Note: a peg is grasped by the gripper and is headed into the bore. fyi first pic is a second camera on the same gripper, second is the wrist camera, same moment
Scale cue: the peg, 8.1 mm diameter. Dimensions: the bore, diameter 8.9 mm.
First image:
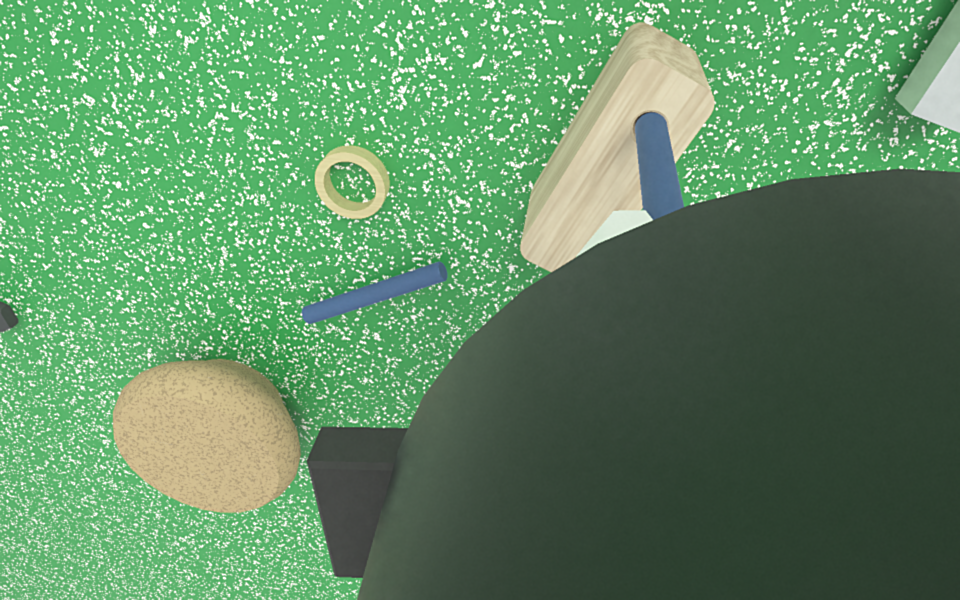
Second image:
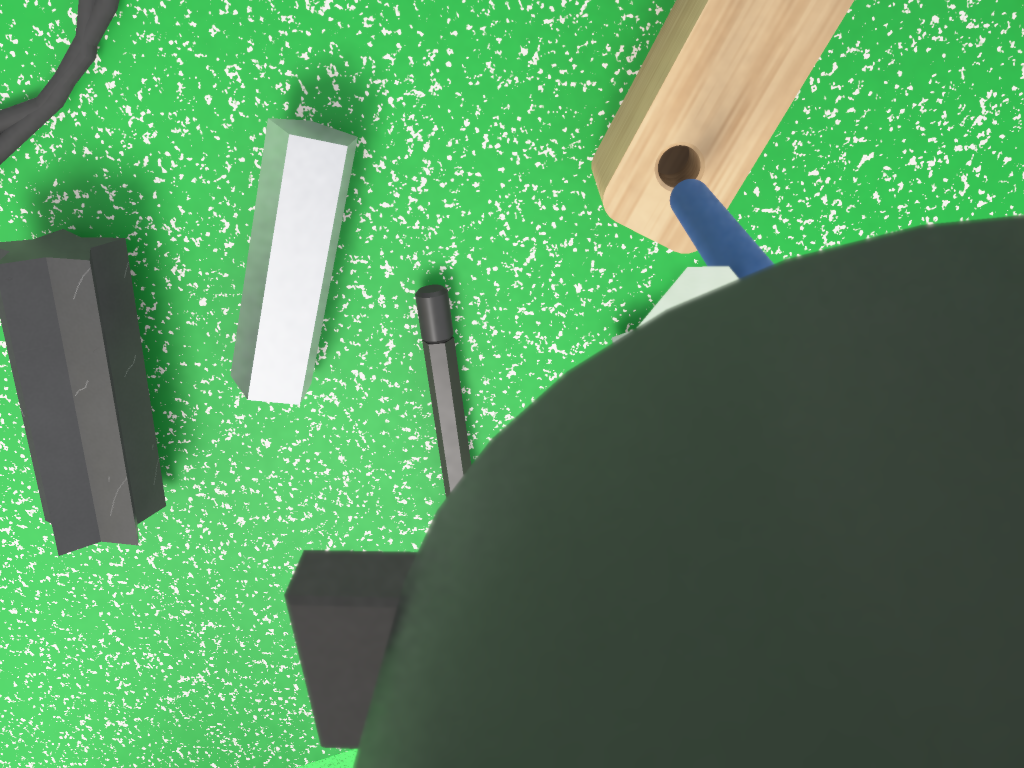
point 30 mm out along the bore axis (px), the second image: (706,199)
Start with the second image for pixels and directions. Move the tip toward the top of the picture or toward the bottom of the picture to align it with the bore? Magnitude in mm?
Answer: up, 4.2 mm
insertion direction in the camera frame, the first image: [0.15, -0.58, 0.80]
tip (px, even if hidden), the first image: (650,127)
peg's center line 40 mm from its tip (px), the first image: (661,197)
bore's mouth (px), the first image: (649,128)
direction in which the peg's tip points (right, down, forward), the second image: [0.02, -0.42, 0.91]
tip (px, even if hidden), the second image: (689,198)
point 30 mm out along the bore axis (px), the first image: (656,175)
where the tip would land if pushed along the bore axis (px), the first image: (648,113)
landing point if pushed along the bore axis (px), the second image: (681,187)
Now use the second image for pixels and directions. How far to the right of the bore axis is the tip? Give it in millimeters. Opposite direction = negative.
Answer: 0.7
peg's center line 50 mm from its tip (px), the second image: (745,273)
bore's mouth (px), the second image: (679,167)
